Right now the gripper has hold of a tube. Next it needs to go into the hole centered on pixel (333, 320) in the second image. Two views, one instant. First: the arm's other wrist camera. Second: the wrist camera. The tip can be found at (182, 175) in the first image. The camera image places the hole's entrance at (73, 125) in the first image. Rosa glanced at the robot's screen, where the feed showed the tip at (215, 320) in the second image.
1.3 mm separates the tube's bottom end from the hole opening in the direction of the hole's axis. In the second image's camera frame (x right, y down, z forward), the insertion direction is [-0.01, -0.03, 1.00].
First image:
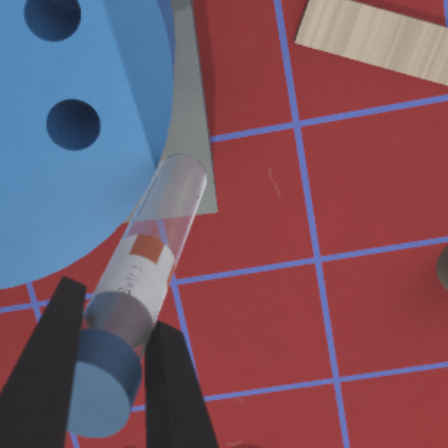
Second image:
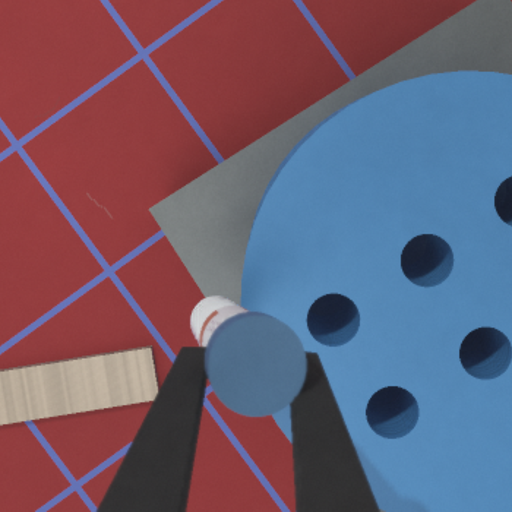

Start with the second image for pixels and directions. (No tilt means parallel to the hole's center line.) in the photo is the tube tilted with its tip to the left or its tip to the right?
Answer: left
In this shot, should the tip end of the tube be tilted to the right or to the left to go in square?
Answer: It should be tilted to the right.
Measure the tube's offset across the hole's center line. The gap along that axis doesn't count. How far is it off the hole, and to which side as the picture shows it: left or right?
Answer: 28.7 mm to the left
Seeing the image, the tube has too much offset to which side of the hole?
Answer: The left
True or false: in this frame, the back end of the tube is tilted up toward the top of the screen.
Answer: True
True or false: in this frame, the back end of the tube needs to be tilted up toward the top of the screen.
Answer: False
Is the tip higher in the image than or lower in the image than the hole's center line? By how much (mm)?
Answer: 0.2 mm higher
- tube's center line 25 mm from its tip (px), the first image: (159, 228)
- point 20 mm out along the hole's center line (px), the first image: (60, 157)
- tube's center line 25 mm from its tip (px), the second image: (225, 331)
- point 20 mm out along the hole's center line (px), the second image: (340, 340)
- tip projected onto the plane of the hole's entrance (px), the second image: (215, 319)
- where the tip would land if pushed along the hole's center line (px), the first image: (182, 173)
